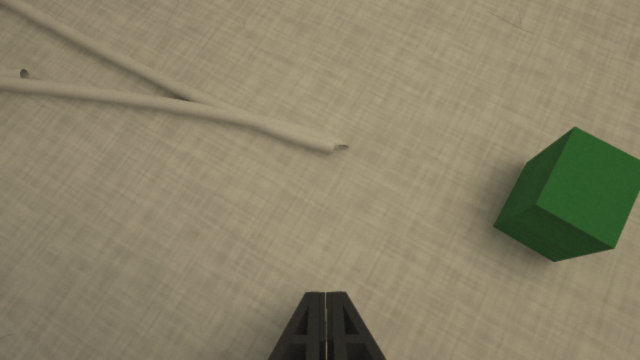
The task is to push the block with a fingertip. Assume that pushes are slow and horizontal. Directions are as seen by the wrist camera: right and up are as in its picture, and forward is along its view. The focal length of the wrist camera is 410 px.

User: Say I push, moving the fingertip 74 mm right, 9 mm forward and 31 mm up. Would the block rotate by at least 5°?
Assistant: Yes.
